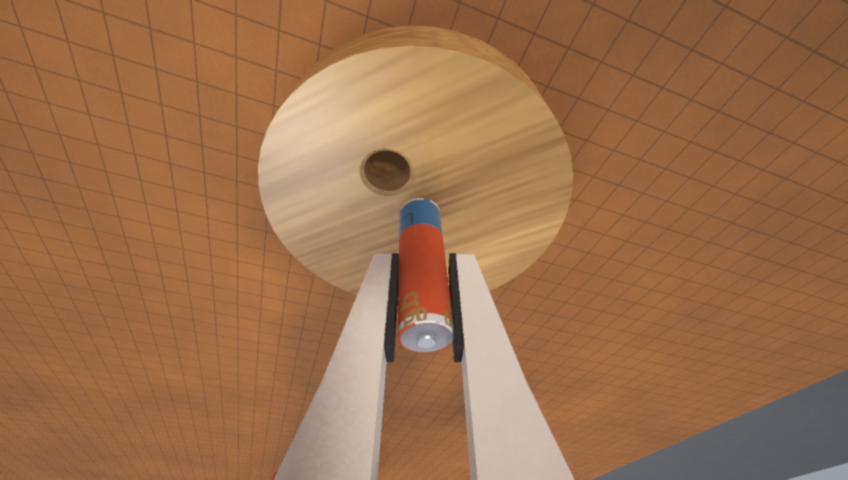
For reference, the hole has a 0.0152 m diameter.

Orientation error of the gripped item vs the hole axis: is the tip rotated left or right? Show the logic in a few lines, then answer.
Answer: Tip at x=419, y=213
50 mm back along its center line: x=426, y=338
If it were straight, that would be at x=417, y=338
The difference has a component of 8.4 px right
At about 3.99 px/mm, that's 8.4 / 3.99 = 2.1 mm
Its back end leans asin(2.1 / 50) = 2° that way, so its tip points left
So: Left
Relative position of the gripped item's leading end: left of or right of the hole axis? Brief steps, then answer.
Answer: Tip at x=419, y=213, hole at x=387, y=173
Gap along the axis ≈ 0.4 mm
Pushed straight in, it lands at x=419, y=212
Its miss has a component of 35.2 px right
Scale that way ≈ 2.96 px/mm
Offset = 35.2 / 2.96 = 11.9 mm
So: Right
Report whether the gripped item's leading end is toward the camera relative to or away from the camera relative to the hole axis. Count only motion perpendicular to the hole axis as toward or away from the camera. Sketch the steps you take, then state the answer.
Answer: Tip at x=419, y=213, hole at x=387, y=173
Gap along the axis ≈ 0.4 mm
Pushed straight in, it lands at x=419, y=212
Its miss has a component of 36.5 px away from the camera
Scale that way ≈ 2.43 px/mm
Offset = 36.5 / 2.43 = 15.0 mm
So: Away
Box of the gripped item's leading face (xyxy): [399, 197, 439, 228]
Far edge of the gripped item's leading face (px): x=418, y=228
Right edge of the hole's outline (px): x=410, y=175
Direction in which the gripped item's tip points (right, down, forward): [-0.04, -0.68, 0.73]
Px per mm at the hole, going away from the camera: 2.7
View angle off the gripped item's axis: 39°
